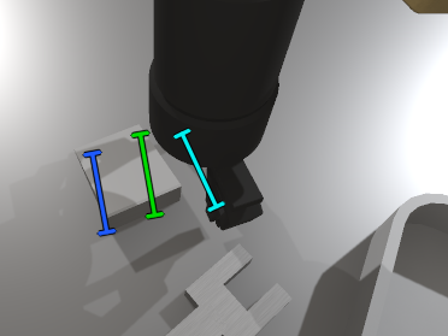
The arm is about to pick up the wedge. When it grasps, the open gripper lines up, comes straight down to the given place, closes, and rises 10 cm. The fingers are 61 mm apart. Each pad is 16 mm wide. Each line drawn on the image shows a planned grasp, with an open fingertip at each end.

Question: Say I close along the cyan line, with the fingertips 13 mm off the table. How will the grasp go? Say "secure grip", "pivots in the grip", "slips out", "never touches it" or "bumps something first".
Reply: never touches it
